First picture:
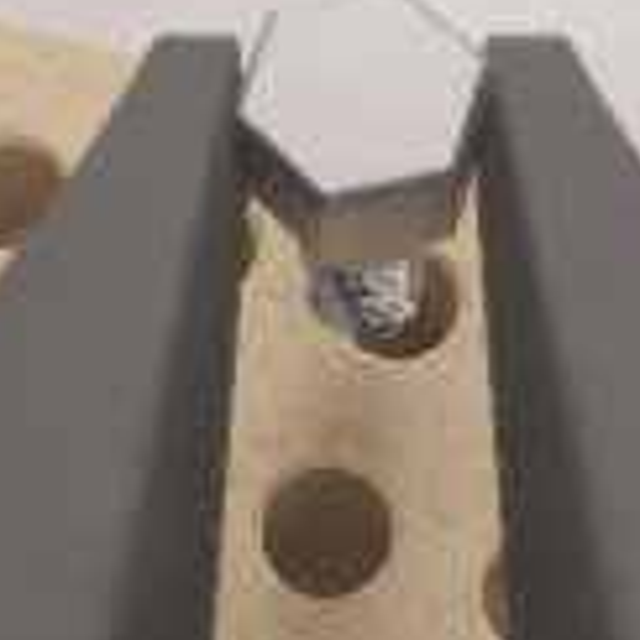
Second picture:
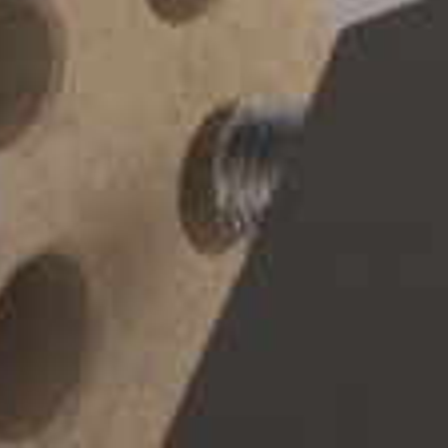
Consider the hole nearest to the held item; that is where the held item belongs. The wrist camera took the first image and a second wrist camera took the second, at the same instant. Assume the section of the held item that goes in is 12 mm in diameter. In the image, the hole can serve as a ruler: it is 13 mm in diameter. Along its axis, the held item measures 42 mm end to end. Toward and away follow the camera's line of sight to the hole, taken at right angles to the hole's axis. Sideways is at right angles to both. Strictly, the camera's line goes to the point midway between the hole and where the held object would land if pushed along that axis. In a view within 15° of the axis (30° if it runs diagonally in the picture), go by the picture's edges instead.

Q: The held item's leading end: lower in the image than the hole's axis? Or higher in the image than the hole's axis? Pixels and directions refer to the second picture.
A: Higher
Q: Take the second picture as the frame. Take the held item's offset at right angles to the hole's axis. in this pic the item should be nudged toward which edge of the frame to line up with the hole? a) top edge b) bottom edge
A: b
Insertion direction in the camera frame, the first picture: [0.01, 0.45, 0.89]
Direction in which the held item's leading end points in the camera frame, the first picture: [0.00, 0.45, 0.89]
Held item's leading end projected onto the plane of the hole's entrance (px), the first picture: (362,311)
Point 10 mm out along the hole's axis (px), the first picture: (399,263)
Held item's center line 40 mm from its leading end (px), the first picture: (362,97)
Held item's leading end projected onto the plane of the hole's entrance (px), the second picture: (207,160)
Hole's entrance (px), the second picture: (227,180)
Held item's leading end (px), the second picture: (249,165)
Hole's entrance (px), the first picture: (397,299)
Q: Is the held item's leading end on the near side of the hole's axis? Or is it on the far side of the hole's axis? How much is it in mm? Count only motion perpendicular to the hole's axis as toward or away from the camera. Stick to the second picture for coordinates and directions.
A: Near side, 4 mm
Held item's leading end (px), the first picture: (362,288)
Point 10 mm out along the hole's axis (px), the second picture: (293,188)
